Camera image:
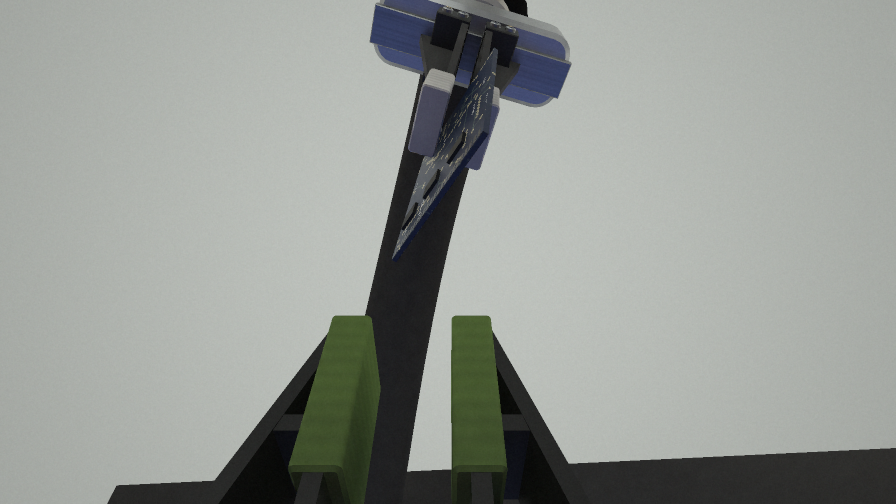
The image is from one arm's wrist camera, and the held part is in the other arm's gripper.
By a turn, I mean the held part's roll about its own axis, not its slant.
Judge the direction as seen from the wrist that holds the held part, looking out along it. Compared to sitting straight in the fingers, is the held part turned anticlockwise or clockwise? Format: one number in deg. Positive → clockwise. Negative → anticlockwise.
-16
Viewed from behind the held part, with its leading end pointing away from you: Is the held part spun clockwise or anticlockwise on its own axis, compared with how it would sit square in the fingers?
Anticlockwise
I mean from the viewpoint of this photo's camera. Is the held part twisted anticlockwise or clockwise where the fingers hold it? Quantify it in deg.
Clockwise, 16°
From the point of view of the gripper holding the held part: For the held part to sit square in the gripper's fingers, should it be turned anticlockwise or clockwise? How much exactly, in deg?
Clockwise, 16°
